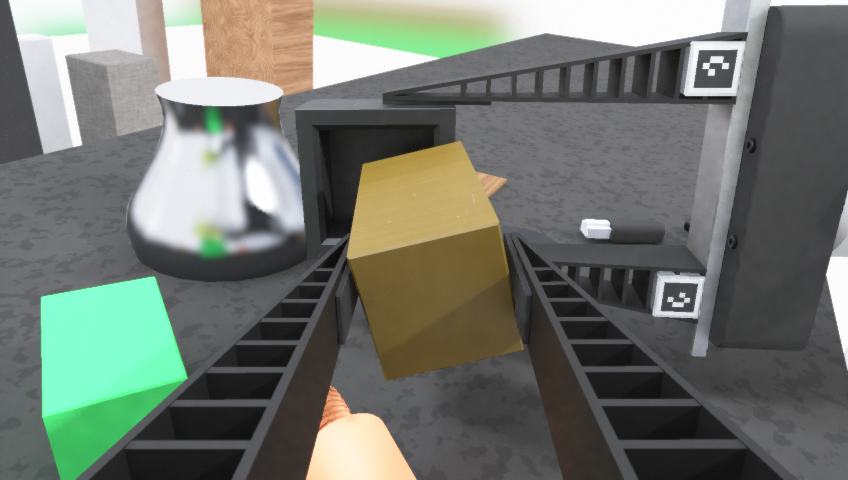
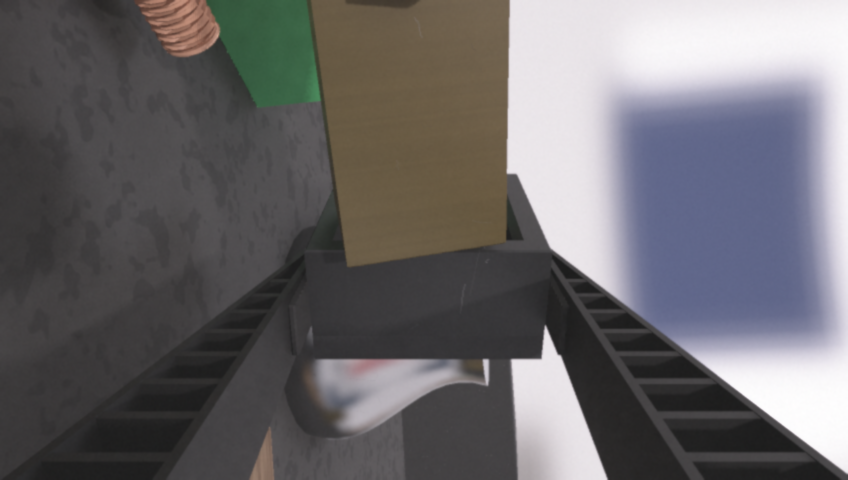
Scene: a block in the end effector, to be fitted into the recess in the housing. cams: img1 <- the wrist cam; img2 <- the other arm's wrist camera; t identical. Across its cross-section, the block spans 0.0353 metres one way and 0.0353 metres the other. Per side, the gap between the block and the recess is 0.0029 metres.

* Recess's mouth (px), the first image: [377, 187]
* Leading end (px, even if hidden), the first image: [422, 198]
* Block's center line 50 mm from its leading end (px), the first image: [431, 255]
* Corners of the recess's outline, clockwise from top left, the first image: [317, 130], [434, 130], [434, 239], [325, 240]
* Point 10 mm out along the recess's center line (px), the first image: [375, 194]
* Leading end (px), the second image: [412, 221]
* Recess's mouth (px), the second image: [428, 205]
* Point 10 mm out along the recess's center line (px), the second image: [428, 170]
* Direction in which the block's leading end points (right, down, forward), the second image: [0.05, 0.88, 0.47]
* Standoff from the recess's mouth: 2 mm
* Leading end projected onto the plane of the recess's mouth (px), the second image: [413, 229]
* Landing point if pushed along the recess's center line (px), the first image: [422, 196]
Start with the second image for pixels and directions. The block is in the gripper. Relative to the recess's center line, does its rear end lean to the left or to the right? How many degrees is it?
Left, 3°
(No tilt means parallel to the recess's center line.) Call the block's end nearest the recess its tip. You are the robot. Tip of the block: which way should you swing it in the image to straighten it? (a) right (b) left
b
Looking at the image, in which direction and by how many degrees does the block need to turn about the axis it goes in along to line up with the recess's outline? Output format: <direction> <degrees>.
clockwise 13
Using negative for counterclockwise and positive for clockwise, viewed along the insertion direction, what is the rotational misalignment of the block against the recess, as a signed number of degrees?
-13°
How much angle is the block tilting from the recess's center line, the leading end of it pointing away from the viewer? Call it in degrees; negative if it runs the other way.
4
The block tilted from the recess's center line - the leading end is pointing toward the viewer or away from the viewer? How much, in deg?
Away, 4°
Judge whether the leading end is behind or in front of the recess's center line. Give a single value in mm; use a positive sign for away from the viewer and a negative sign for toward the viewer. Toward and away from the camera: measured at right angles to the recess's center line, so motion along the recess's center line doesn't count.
-16
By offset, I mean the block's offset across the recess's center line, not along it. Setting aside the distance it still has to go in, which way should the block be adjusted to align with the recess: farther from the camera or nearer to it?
Farther
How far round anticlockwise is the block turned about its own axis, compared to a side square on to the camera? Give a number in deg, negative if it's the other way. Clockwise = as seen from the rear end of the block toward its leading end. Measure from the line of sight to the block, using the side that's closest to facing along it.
9
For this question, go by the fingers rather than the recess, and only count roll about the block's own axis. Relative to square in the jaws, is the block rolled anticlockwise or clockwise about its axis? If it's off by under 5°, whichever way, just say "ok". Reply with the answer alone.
Anticlockwise
